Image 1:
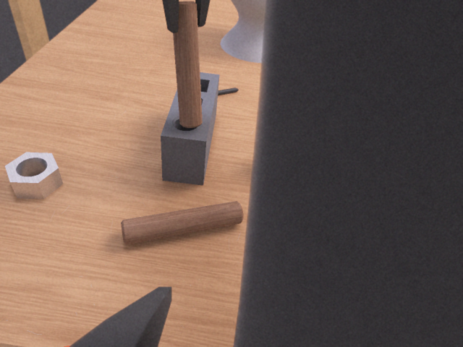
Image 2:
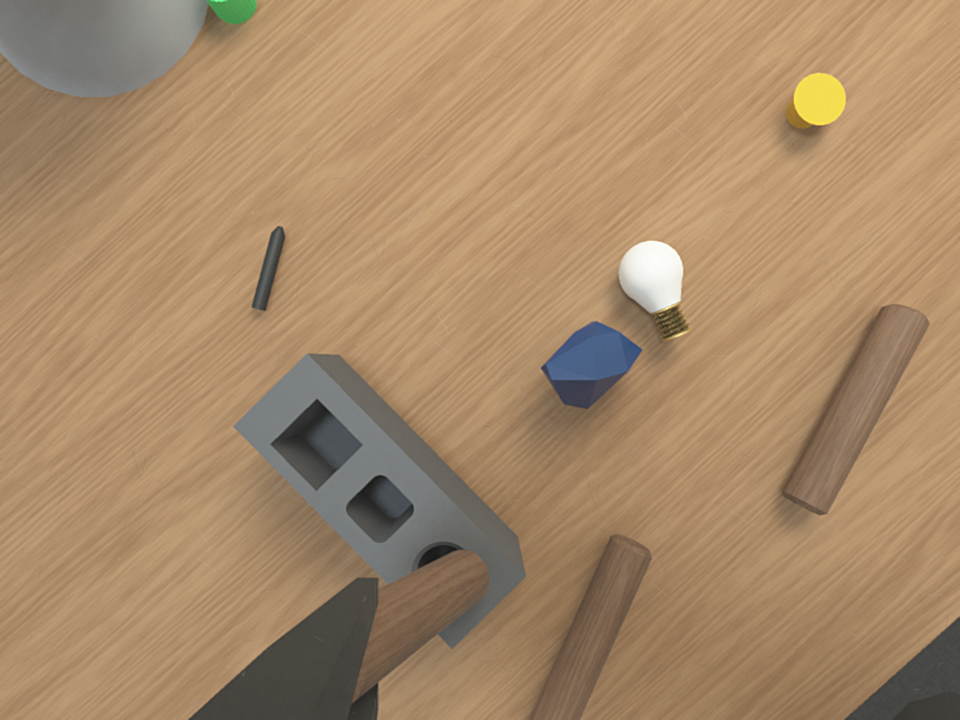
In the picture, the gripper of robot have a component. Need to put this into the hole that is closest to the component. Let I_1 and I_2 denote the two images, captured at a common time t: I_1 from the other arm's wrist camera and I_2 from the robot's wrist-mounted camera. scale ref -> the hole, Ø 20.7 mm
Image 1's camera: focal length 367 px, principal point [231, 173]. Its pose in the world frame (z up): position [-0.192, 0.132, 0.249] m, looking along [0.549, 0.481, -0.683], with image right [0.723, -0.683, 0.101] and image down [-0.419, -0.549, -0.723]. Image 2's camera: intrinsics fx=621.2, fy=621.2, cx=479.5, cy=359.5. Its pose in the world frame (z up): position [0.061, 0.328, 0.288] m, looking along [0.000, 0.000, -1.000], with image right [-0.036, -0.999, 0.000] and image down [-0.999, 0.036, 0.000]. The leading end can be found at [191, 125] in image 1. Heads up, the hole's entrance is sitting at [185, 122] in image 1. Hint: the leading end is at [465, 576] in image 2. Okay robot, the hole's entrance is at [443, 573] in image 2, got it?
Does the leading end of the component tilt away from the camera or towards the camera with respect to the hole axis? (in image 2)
away

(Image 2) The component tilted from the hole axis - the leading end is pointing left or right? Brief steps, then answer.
Leading end at [465, 576]
50 mm back along its center line: [411, 610]
If it were straight, that would be at [461, 634]
The difference has a component of 52.5 px left
At about 3.34 px/mm, that's 52.5 / 3.34 = 15.7 mm
Its back end leans asin(15.7 / 50) = 18° that way, so its leading end points right
Answer: right

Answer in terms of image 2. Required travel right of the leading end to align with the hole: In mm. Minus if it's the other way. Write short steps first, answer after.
Leading end at [465, 576], hole at [443, 573]
Gap along the axis ≈ 2.7 mm
Pushed straight in, it lands at [465, 573]
Its miss has a component of 22.2 px right
Scale that way ≈ 2.62 px/mm
Offset = 22.2 / 2.62 = 8.5 mm
Answer: -8.5
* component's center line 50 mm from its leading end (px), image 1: [187, 67]
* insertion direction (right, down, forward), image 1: [-0.10, 0.72, 0.68]
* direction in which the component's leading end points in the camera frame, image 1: [0.01, 0.90, 0.43]
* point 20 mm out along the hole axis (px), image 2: [439, 593]
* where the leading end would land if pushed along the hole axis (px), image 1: [191, 127]

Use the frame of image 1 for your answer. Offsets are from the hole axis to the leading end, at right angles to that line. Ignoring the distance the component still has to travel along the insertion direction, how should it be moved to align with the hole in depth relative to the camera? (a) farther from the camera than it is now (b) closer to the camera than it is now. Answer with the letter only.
a

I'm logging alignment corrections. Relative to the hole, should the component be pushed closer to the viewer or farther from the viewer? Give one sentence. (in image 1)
It should be pushed farther from the viewer.

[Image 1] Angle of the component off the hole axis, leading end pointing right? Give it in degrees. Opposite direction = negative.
5

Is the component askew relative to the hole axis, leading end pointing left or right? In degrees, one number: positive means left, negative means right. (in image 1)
-5

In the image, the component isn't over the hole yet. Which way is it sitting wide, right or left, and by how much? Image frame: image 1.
Right, 5.1 mm

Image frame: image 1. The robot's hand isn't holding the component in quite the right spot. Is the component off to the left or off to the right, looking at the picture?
It's off to the right.
